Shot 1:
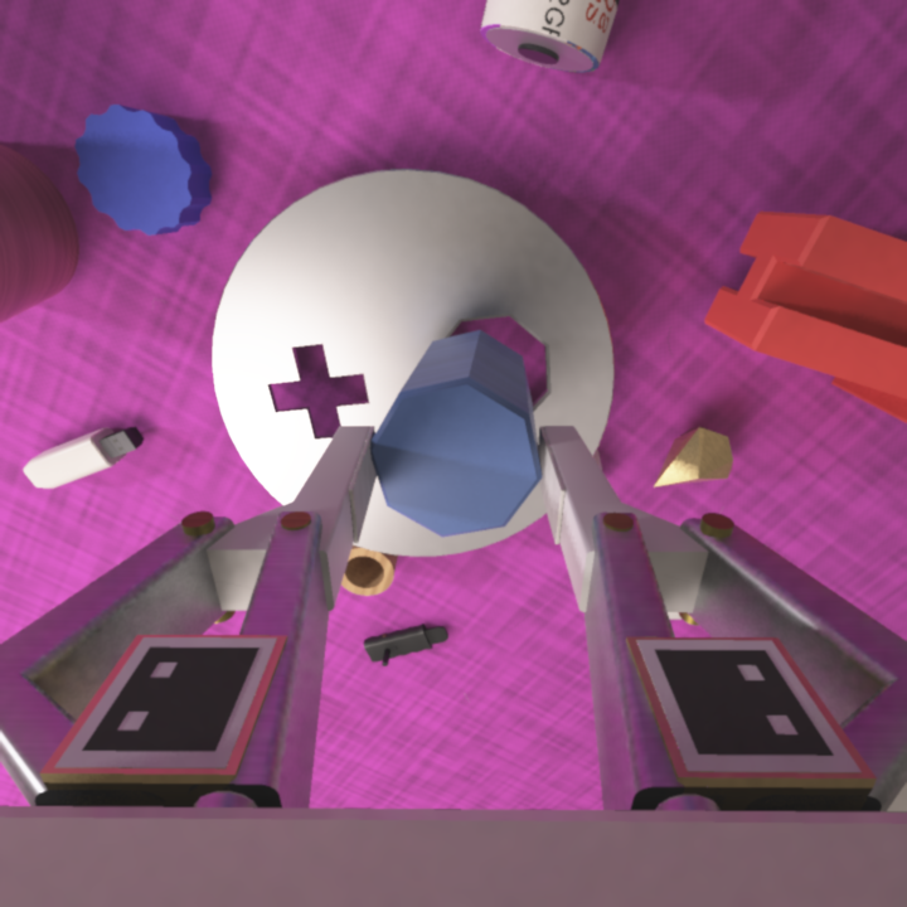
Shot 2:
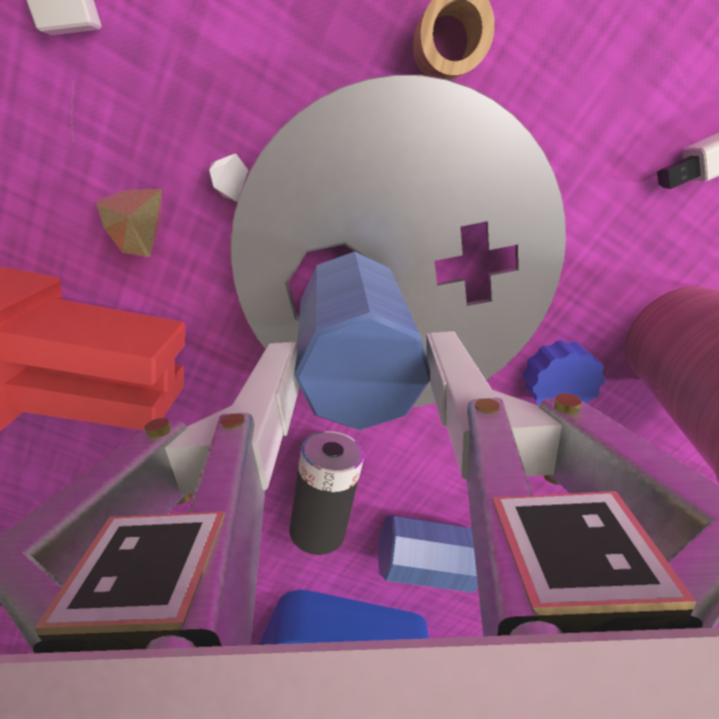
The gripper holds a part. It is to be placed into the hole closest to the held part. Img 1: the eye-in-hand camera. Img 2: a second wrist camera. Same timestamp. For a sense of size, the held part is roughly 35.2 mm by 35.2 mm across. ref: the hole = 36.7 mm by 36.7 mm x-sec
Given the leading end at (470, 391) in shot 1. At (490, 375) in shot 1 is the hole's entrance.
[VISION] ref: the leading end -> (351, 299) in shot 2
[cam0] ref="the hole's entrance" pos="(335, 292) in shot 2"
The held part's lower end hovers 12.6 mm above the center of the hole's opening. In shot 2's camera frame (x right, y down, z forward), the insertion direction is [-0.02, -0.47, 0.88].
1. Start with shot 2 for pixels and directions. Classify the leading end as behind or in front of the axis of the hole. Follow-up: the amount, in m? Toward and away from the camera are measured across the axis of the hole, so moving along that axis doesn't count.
in front, 0.002 m

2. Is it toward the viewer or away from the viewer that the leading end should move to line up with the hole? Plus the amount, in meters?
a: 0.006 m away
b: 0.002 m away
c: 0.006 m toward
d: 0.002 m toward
b

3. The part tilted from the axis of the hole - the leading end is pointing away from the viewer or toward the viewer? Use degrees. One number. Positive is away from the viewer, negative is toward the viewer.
-2

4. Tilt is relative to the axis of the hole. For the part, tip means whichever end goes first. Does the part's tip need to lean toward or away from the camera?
It needs to lean away from the camera.

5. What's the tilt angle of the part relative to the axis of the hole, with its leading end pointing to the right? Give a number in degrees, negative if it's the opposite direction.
-4
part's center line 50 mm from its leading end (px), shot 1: (456, 454)
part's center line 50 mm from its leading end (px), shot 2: (363, 367)
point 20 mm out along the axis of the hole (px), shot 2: (333, 310)
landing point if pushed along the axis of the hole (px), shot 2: (351, 289)
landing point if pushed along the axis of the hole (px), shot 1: (470, 378)

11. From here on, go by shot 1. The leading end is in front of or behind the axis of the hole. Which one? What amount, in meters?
0.000 m

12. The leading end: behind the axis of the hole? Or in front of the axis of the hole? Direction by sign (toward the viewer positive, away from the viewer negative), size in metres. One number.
0.000

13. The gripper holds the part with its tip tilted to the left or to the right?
The tip is tilted to the right.
